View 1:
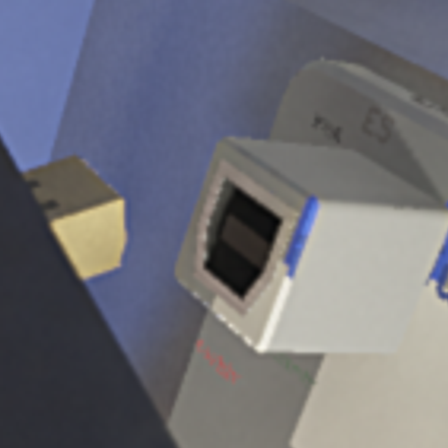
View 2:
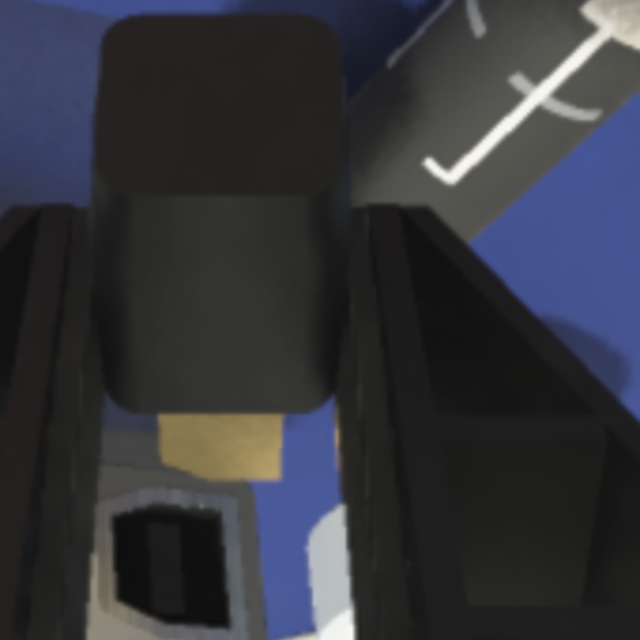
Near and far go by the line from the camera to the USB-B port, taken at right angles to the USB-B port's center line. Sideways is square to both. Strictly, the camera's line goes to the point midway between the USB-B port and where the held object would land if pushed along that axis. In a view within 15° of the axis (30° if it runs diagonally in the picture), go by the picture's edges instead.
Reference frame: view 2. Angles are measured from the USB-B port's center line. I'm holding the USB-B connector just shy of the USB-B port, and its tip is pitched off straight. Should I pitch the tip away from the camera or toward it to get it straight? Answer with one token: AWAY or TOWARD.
TOWARD
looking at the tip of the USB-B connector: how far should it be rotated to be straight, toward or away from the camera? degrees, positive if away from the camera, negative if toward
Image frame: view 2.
-14.9°
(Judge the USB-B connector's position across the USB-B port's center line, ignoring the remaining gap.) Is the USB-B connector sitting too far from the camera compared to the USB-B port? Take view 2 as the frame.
Yes
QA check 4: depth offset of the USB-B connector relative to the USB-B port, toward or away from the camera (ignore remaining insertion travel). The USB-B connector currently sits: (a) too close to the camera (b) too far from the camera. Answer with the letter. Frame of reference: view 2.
b
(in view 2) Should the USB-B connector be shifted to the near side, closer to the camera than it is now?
Yes
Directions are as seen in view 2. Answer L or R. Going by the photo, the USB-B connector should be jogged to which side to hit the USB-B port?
R
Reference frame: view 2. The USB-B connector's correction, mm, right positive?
3.4 mm
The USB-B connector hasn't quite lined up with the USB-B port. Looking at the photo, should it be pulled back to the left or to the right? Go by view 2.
It should be pulled back to the right.
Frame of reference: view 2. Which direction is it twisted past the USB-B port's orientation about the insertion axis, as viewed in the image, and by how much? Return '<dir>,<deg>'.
clockwise,4.1
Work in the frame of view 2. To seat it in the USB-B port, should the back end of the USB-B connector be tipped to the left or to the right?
right
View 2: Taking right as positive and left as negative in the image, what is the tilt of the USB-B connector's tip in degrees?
17.1°
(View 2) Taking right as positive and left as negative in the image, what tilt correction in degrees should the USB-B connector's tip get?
-17.1°
